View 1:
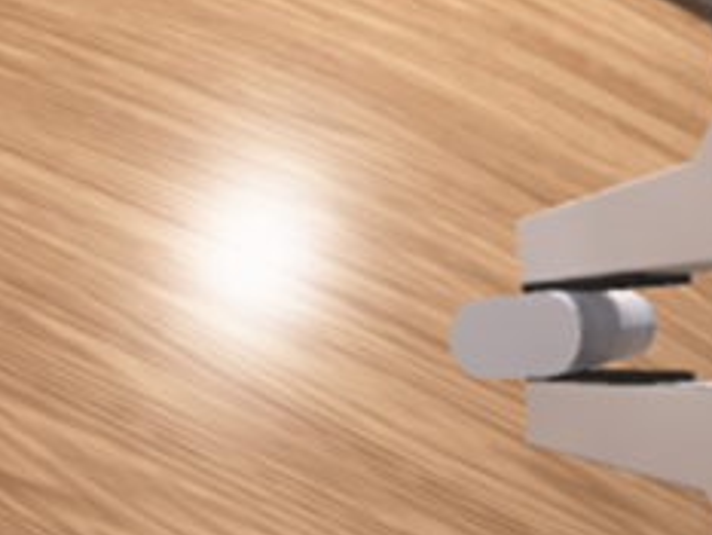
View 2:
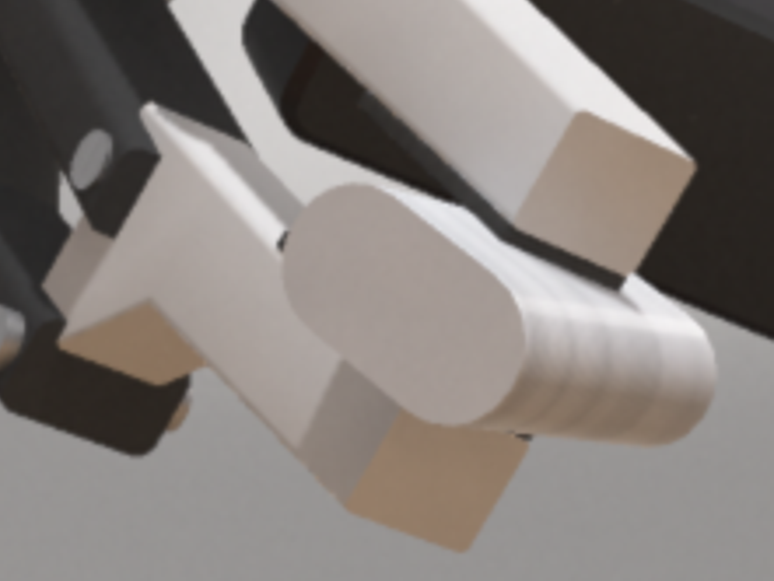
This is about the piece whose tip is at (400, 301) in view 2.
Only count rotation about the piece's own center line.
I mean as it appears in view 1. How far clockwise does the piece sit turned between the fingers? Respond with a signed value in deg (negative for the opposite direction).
-2
